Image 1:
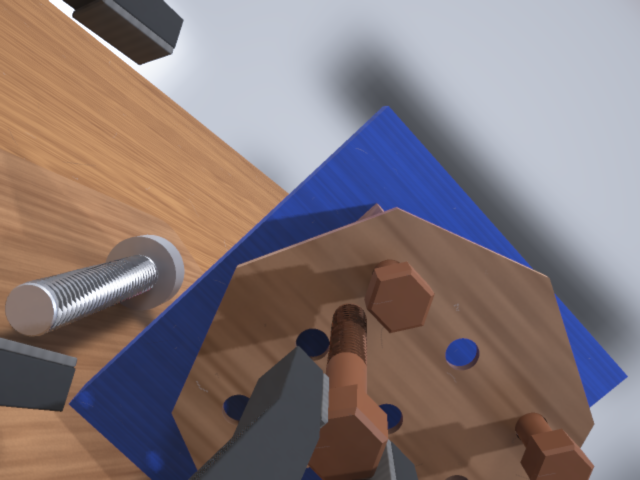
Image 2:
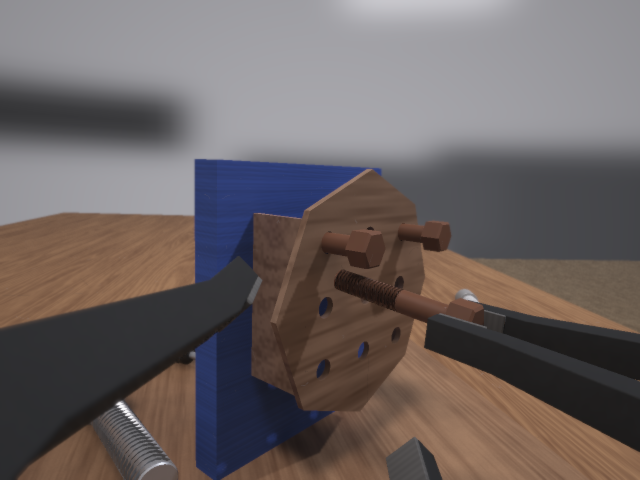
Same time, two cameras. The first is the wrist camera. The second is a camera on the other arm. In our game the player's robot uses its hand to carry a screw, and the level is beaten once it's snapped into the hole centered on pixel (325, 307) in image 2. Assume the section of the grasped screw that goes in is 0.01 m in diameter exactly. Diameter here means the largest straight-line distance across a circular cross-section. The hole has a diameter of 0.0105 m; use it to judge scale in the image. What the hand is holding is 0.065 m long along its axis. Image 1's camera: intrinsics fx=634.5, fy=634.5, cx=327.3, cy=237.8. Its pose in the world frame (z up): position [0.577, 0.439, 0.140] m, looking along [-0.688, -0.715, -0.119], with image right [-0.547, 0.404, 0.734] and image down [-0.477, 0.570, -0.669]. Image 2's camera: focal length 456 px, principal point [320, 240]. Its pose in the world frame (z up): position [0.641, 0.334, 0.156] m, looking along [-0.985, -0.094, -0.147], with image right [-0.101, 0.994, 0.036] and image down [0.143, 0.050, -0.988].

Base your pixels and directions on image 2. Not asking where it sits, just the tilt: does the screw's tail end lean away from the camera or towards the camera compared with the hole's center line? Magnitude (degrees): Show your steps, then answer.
Tip at [340, 279]
30 mm back along its center line: [396, 299]
If it were straight, that would be at [397, 292]
The difference has a component of 1.1 px away from the camera
At about 1.19 px/mm, that's 1.1 / 1.19 = 0.9 mm
Its tail end leans asin(0.9 / 30) = 2° that way, so its tip points towards the camera
Final answer: Away, 2 deg
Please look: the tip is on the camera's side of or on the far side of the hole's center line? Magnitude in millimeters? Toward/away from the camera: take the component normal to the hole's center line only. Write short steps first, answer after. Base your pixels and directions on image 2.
Image 2: tip at [340, 279], hole at [325, 307]
Image 1: tip at [349, 318], hole at [312, 344]
Let g be the gap along the axis, d the offset away from image 2's camera, and s the offset downward in image 2
s ≈ -14.3 mm
In image 2 it looks 2.8 mm out along the axis: 0.8 g + 0.6 d + 0.02 s = 2.8
In image 1 it looks -7.5 mm out along the axis: 0.36 g + 0.85 d + 0.39 s = -7.5
Solving: g = 8.1 mm, d = -5.7 mm
Final answer: Camera's side, 5.7 mm
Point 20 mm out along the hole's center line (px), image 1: [312, 371]
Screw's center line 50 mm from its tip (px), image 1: [344, 409]
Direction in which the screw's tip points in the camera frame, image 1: [0.06, -0.26, 0.96]
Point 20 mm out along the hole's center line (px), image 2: [360, 317]
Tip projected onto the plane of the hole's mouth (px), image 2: [326, 276]
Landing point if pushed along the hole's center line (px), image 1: [348, 309]
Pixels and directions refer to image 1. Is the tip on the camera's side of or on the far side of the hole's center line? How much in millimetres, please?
Camera's side, 10.3 mm
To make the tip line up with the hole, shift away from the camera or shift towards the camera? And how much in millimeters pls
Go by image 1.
Away, 10.3 mm
